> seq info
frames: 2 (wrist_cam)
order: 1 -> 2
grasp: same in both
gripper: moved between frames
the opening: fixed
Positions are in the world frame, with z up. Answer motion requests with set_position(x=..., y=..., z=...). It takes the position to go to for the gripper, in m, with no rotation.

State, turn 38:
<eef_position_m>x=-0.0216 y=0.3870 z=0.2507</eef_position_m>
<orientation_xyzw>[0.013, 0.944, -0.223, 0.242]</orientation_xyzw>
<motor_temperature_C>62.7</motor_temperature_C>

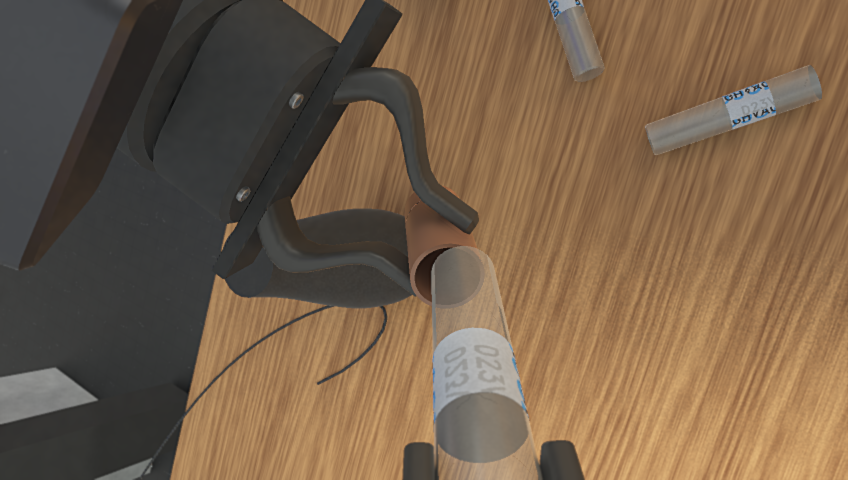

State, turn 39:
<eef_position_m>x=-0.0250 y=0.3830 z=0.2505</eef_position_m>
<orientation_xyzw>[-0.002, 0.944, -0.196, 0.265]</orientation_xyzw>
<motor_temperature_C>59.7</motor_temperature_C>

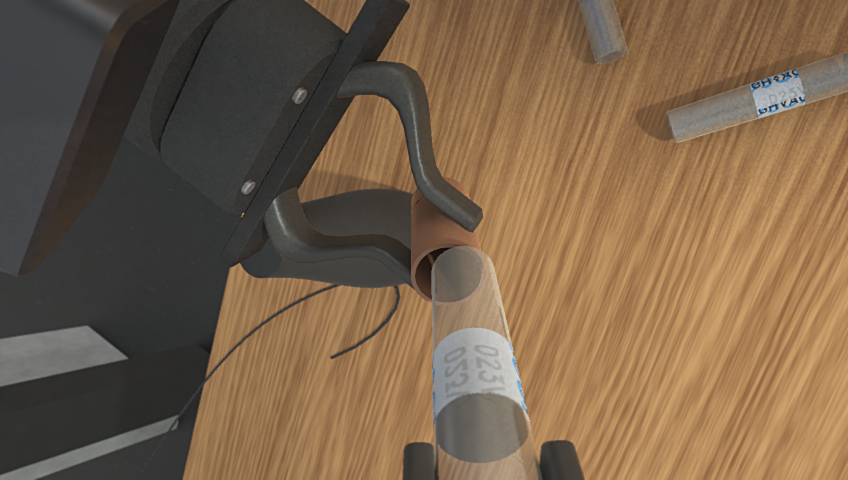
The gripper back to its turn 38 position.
set_position(x=-0.0216, y=0.3870, z=0.2507)
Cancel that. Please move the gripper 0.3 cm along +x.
set_position(x=-0.0220, y=0.3830, z=0.2505)
